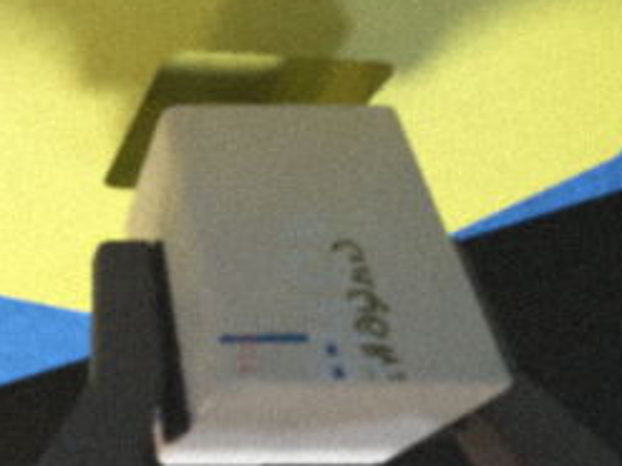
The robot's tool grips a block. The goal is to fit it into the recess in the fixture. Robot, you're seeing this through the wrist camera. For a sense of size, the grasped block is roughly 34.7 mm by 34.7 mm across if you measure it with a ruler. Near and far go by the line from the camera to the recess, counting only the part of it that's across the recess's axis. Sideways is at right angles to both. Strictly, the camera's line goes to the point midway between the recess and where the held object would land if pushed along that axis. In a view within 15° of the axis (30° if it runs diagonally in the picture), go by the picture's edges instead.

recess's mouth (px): (235, 132)
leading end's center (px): (245, 171)
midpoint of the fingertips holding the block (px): (271, 251)
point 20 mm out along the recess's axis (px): (265, 235)
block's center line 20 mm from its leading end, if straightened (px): (277, 282)
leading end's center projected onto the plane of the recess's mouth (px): (233, 132)

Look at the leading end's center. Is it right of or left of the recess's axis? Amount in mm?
0.3 mm left

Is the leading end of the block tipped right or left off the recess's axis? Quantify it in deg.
1° right

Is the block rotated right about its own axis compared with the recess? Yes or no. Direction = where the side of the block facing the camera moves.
no

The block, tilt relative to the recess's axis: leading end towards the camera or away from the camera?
away

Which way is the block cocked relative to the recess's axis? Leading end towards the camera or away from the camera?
away
